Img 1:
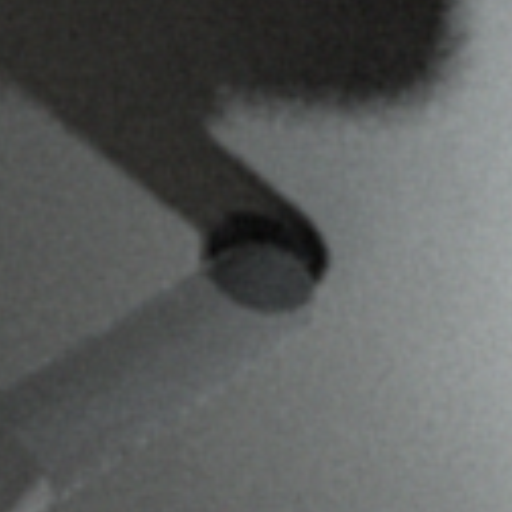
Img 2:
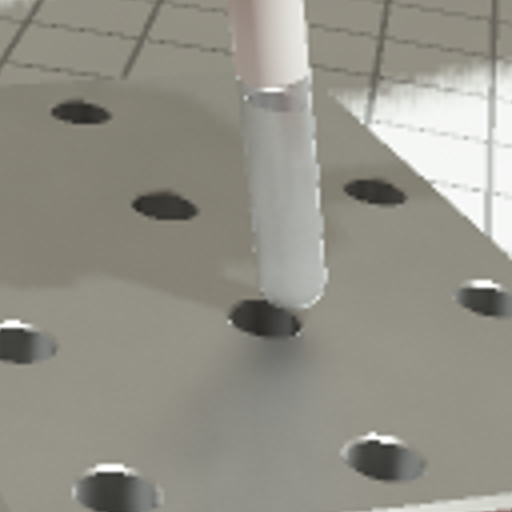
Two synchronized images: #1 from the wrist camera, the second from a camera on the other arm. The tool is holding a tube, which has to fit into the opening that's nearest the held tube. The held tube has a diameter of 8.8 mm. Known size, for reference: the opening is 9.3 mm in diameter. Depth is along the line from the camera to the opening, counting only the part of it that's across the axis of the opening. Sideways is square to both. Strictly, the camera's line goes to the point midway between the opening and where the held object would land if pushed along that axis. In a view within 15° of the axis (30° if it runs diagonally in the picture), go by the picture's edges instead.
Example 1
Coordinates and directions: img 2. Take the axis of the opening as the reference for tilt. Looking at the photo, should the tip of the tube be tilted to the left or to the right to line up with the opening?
To the left.
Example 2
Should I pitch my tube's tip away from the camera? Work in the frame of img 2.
No.
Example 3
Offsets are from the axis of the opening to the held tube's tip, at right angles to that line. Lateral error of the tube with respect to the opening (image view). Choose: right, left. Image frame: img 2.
Right
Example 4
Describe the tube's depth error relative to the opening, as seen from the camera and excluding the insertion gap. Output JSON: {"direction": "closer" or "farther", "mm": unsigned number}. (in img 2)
{"direction": "farther", "mm": 1.9}
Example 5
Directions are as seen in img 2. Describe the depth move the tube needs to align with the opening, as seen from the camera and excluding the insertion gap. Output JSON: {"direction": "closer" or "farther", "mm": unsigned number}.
{"direction": "closer", "mm": 1.9}
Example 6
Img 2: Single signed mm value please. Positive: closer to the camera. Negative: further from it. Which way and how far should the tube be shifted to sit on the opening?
1.9
